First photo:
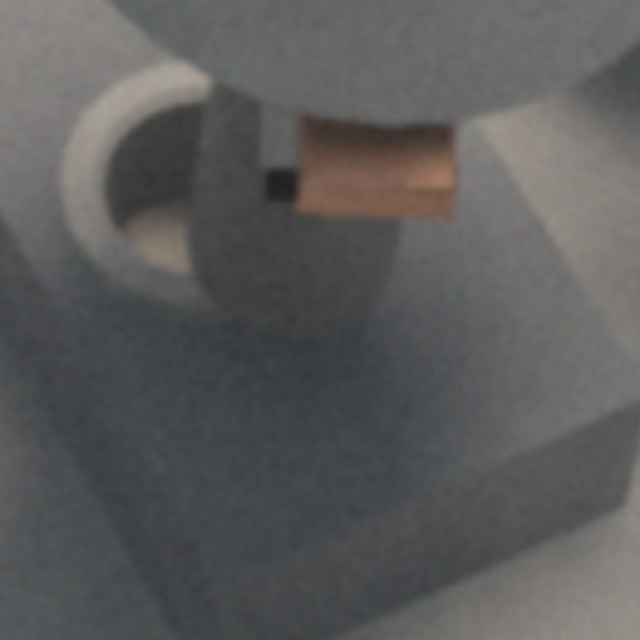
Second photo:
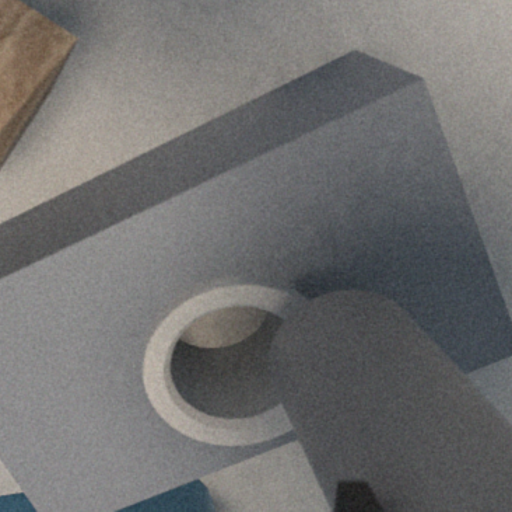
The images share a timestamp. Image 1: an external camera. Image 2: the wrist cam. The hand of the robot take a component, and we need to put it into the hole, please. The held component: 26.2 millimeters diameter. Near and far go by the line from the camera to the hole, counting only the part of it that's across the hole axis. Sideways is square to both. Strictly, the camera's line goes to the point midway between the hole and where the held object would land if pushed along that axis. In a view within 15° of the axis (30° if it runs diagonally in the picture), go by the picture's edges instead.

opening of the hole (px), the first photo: (206, 181)
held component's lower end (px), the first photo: (291, 244)
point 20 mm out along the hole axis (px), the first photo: (213, 96)
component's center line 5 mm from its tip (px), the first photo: (294, 224)
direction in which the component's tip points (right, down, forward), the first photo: [-0.10, 0.48, 0.87]
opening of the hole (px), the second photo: (238, 369)
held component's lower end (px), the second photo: (343, 357)
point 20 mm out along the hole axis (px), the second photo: (265, 446)
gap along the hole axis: 9.9 mm
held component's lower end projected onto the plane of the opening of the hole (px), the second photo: (323, 324)
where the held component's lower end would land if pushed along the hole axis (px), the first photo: (286, 285)
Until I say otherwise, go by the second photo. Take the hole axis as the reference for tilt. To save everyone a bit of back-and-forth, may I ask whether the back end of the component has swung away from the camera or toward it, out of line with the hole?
Toward
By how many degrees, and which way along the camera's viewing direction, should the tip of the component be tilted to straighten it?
2° toward the camera
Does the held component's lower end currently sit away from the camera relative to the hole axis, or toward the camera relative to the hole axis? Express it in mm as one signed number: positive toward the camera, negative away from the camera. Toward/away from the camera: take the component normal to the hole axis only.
2.4
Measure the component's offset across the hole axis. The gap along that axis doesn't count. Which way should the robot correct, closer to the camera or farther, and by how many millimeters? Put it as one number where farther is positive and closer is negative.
+2.4 mm
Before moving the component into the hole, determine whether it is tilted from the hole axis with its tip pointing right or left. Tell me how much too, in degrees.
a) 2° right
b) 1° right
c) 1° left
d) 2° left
d
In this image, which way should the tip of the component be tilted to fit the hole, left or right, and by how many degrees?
Right, 2 degrees
